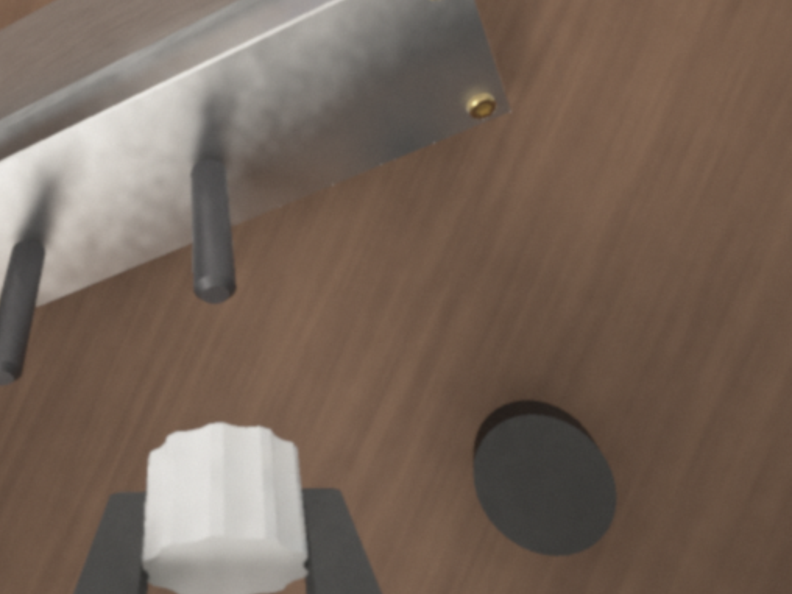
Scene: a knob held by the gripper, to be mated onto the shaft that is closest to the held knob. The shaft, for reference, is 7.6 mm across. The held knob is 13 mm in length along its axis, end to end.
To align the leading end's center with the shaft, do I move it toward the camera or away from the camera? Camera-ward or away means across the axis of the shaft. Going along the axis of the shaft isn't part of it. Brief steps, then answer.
Leading end at (224, 461), shaft at (215, 295)
Gap along the axis ≈ 29.3 mm
Pushed straight on, it lands at (215, 290)
Its miss has a component of 4.7 px toward the camera
Scale that way ≈ 3.67 px/mm
Offset = 4.7 / 3.67 = 1.3 mm
=> away
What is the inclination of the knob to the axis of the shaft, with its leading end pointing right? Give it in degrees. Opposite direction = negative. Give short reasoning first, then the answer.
Leading end at (224, 461)
10 mm back along its center line: (225, 541)
If it were straight, that would be at (228, 540)
The difference has a component of 3.6 px left
At about 7.91 px/mm, that's 3.6 / 7.91 = 0.5 mm
Its back end leans asin(0.5 / 10) = 3° that way, so its leading end points right
=> 3
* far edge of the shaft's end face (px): (215, 303)
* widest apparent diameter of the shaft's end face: 28 px
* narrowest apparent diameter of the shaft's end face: 18 px
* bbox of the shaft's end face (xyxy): [201, 286, 229, 304]
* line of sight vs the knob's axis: 65°
